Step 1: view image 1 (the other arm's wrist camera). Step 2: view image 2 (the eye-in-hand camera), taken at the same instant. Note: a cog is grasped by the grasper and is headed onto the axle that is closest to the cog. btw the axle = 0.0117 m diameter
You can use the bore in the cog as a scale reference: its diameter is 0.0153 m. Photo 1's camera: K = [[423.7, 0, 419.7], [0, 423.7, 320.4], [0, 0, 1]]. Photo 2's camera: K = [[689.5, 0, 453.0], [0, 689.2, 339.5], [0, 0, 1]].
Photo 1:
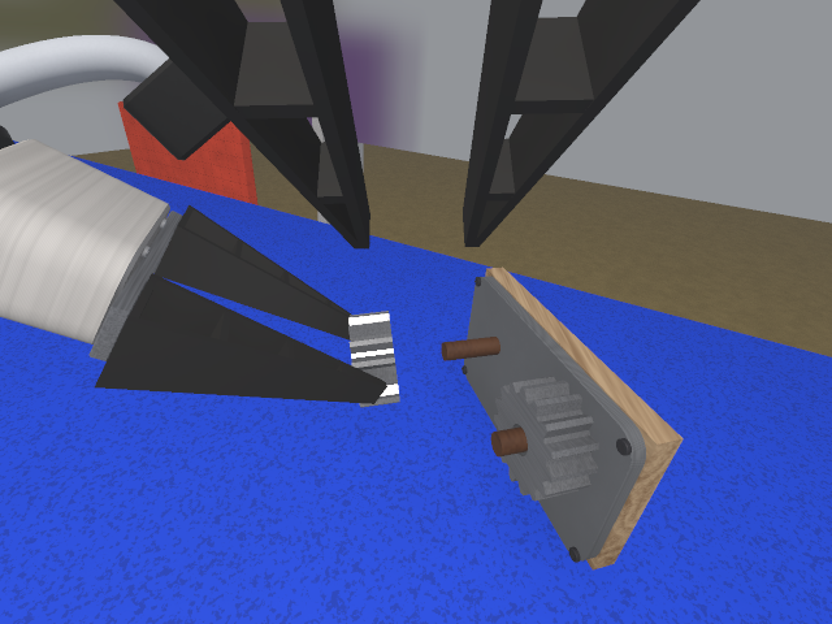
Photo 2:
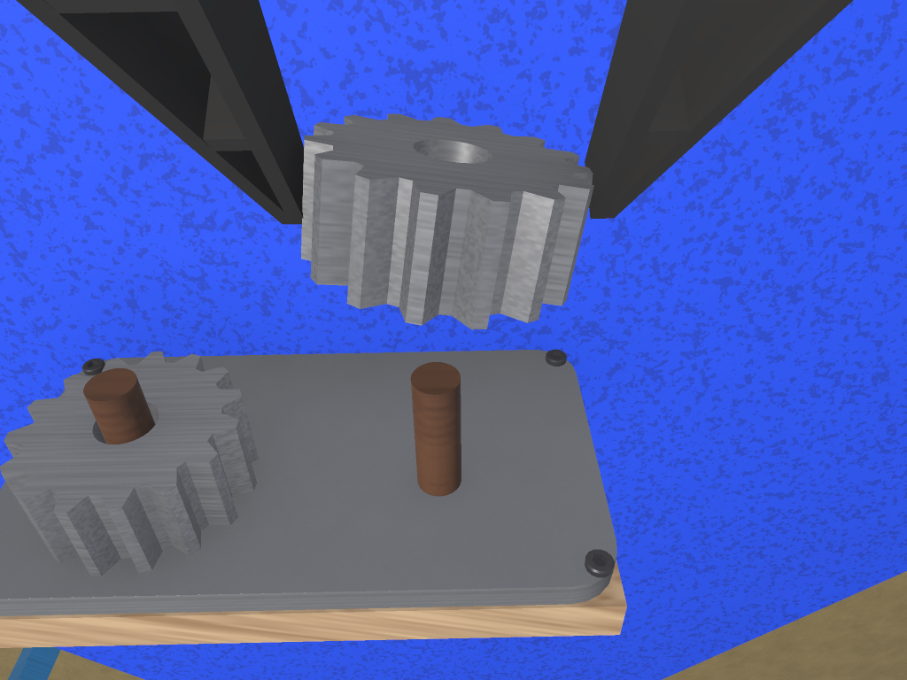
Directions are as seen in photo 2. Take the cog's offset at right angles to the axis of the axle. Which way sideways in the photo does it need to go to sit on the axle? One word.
left
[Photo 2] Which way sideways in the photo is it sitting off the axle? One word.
right
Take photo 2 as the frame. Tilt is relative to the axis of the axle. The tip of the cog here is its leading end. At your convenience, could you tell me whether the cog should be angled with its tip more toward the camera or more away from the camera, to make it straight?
Away
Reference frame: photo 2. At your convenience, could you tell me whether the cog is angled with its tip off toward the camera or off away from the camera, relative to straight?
Toward
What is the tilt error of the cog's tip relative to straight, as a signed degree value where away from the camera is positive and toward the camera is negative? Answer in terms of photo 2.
-7°
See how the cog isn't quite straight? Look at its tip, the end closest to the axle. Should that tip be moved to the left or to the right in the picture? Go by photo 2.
Right
